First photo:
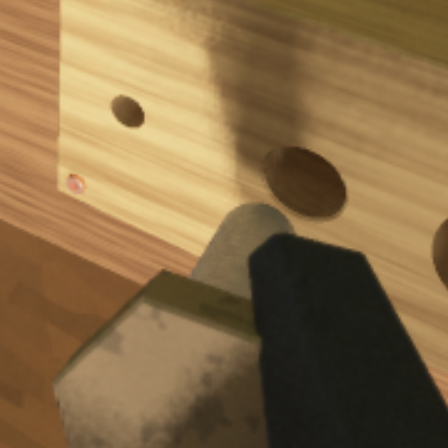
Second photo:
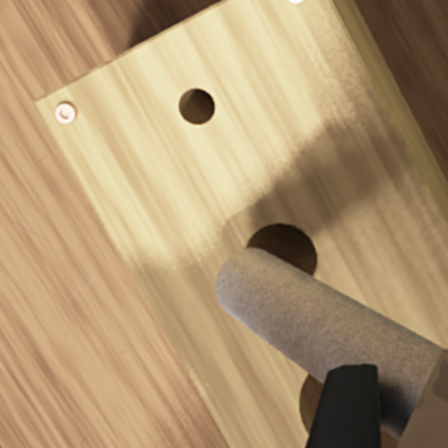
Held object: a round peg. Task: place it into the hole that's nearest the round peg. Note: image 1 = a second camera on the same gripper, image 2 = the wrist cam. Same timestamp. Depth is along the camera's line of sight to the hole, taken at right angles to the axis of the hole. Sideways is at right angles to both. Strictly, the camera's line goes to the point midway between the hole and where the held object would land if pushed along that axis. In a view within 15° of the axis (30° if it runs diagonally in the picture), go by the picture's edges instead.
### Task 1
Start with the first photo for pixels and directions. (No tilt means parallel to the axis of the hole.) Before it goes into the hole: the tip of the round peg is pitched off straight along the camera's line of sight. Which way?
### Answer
Away from the lens

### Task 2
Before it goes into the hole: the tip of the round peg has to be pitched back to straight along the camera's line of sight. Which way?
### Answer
Toward the lens

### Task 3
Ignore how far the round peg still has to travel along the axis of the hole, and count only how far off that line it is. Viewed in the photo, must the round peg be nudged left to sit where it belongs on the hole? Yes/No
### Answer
No

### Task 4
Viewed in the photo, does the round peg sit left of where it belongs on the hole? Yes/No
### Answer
Yes

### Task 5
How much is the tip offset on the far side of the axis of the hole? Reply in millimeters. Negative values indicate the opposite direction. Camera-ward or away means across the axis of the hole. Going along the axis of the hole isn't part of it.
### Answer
5.3

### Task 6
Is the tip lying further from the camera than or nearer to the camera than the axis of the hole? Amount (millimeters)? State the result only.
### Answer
5.3 mm further

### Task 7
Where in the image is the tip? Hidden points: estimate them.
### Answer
(258, 239)

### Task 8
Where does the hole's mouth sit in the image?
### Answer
(303, 184)

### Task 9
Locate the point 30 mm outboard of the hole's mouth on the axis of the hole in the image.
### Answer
(232, 294)

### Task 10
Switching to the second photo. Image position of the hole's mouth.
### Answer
(280, 259)

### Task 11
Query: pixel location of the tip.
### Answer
(244, 280)

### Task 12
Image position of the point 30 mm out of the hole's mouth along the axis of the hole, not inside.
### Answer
(259, 321)

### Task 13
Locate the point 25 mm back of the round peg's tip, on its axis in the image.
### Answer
(305, 319)

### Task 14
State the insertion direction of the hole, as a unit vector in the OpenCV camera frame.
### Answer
[0.06, -0.16, 0.99]

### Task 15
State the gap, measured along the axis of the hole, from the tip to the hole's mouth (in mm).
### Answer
12.4

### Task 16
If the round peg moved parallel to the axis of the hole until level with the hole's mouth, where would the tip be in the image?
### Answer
(254, 257)

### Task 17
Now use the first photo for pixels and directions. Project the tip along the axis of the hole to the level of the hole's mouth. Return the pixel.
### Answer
(285, 197)
